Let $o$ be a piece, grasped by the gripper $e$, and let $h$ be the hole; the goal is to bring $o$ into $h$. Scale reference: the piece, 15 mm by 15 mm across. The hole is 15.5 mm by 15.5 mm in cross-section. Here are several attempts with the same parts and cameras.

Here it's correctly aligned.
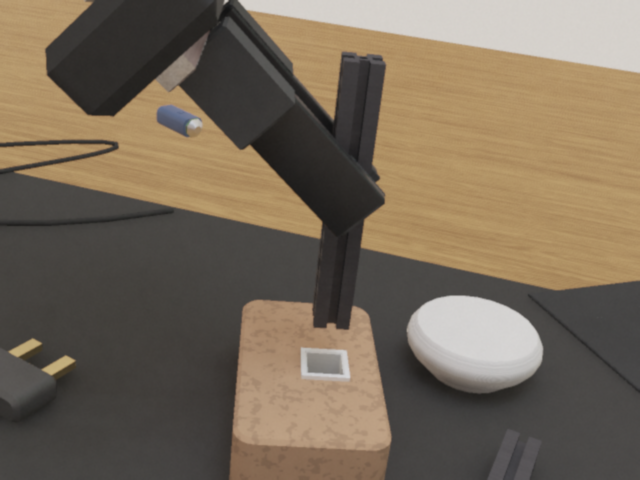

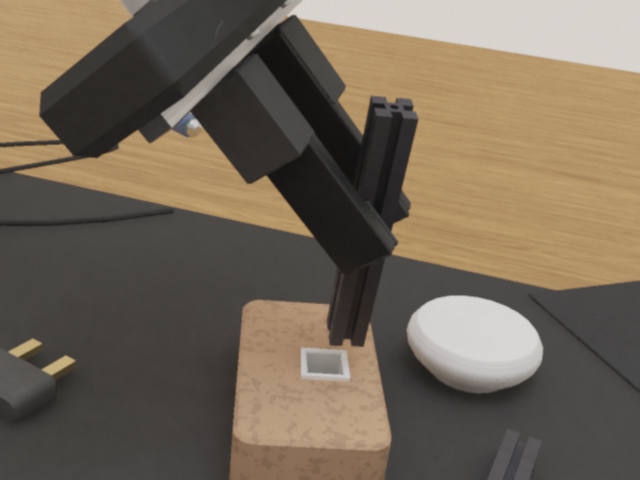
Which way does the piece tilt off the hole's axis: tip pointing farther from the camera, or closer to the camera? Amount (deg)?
11° farther

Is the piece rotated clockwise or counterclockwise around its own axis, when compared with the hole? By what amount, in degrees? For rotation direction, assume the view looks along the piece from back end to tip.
4° counterclockwise

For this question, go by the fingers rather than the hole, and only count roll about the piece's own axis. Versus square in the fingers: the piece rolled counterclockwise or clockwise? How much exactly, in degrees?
22° counterclockwise

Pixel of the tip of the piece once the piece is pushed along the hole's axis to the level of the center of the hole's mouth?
[341, 355]

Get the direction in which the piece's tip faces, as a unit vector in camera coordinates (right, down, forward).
[-0.14, 0.79, 0.60]

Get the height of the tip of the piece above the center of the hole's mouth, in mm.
11.3

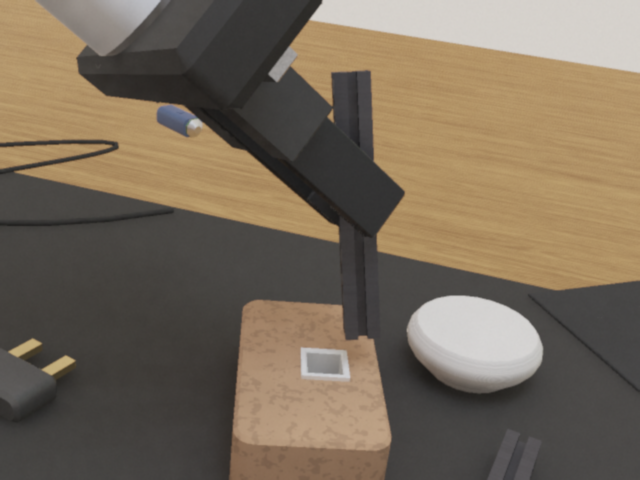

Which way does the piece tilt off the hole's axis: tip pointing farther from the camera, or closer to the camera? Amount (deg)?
12° closer

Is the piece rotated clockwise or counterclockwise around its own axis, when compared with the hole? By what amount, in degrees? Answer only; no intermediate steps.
1° clockwise

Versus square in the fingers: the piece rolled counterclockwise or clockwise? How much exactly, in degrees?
25° clockwise

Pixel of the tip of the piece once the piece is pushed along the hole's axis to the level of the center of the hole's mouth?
[357, 359]

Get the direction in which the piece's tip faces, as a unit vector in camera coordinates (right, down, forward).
[0.05, 0.97, 0.23]

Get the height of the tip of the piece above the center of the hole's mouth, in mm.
13.6

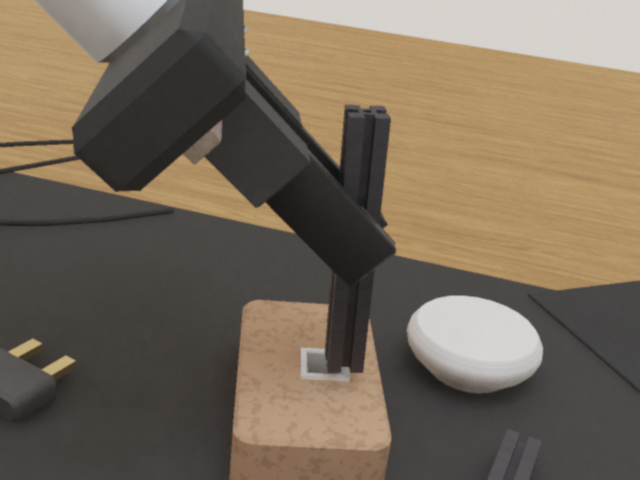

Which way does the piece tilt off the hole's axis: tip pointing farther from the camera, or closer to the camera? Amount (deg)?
1° farther

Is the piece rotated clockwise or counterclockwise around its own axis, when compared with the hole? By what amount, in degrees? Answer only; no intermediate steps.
3° counterclockwise

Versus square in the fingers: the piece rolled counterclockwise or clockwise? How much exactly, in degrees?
0°

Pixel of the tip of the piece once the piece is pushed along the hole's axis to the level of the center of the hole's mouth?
[342, 371]

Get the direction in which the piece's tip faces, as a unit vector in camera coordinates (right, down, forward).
[-0.06, 0.89, 0.45]

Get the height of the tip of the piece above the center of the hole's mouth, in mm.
4.6

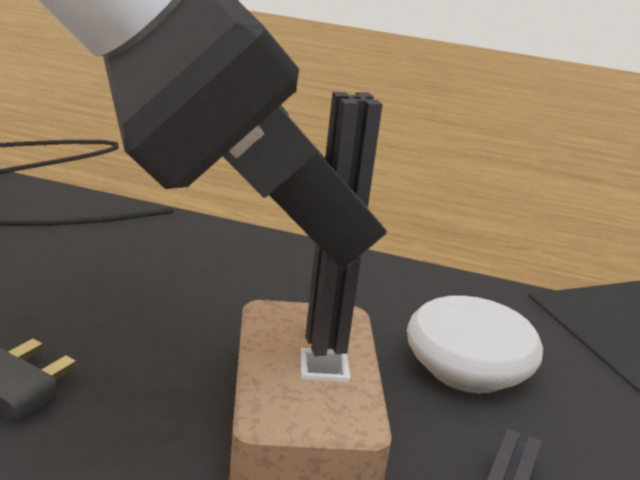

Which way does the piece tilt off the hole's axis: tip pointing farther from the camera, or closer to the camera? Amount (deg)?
0°

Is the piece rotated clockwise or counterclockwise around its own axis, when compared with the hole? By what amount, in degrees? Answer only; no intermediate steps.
14° counterclockwise

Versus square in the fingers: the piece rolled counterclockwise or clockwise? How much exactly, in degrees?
0°

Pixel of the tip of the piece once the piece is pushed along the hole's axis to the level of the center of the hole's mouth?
[324, 356]

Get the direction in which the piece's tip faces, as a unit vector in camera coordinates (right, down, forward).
[-0.10, 0.89, 0.44]

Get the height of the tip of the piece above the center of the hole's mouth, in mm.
6.1

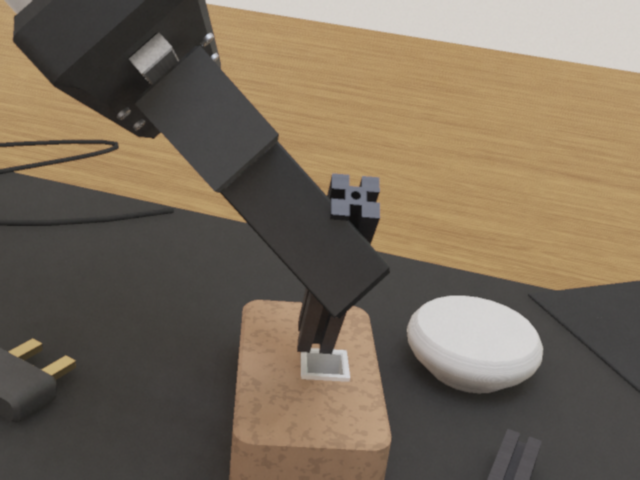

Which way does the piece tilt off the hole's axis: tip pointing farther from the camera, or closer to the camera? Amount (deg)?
34° farther

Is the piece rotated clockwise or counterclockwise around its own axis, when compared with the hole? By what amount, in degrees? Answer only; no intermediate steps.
0°

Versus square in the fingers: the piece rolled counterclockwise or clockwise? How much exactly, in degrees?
1° counterclockwise

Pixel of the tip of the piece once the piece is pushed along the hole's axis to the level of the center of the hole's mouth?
[312, 361]

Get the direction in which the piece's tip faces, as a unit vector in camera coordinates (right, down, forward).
[-0.12, 0.49, 0.86]

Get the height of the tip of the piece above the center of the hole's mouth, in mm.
12.8

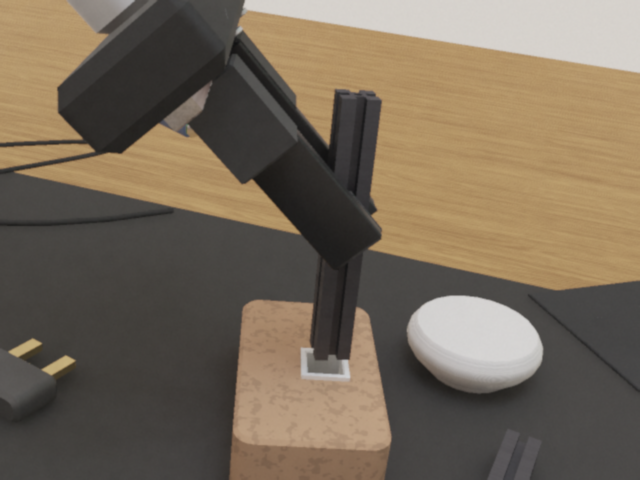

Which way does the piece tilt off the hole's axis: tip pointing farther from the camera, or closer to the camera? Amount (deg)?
3° closer

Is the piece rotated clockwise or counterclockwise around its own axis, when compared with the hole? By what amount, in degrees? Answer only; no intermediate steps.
7° counterclockwise

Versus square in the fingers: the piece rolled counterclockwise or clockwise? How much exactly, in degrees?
7° counterclockwise

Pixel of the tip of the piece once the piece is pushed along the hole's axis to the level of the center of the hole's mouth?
[327, 365]

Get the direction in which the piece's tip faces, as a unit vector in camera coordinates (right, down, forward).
[-0.09, 0.91, 0.40]

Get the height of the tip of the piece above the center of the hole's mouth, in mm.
7.9

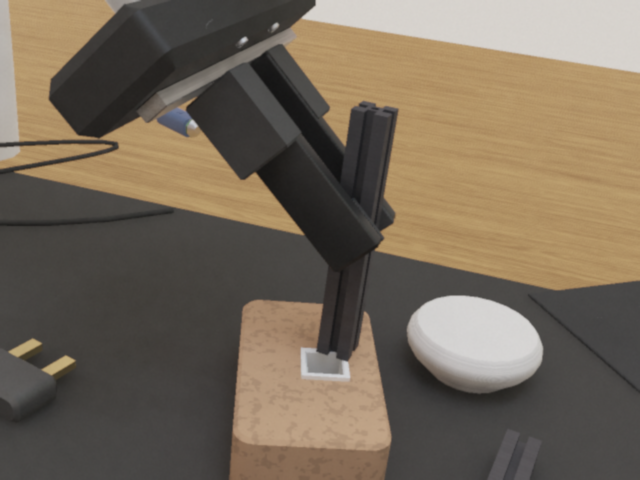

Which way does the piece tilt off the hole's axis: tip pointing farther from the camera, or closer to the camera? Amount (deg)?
1° closer

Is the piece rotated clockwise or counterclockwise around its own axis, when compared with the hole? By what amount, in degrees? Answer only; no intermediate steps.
24° clockwise

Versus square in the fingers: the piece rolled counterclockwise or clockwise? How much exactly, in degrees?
4° clockwise

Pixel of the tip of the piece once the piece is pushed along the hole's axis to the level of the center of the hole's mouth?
[337, 349]

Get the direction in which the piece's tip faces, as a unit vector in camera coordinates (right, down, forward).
[-0.12, 0.89, 0.43]

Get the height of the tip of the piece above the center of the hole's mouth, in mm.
0.4
